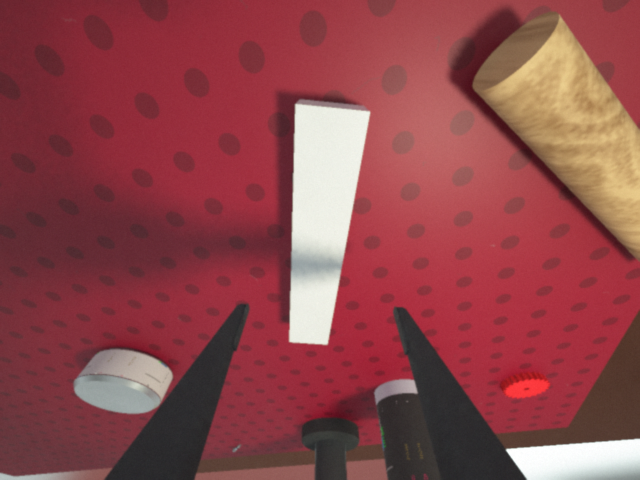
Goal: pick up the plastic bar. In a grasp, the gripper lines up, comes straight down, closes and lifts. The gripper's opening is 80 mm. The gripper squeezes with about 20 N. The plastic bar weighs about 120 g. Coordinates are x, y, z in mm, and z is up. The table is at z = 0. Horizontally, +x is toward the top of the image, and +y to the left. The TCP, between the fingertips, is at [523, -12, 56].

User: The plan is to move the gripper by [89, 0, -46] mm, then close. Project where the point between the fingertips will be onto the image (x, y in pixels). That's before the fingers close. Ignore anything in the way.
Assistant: [322, 117]

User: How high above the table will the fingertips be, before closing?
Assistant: 11 mm

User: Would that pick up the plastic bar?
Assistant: Yes.

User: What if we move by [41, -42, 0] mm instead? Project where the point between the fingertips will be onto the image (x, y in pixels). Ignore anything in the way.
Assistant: [413, 249]

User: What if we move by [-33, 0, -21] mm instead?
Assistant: [321, 315]

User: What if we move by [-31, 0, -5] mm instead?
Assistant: [321, 332]

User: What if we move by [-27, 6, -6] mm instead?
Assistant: [312, 327]
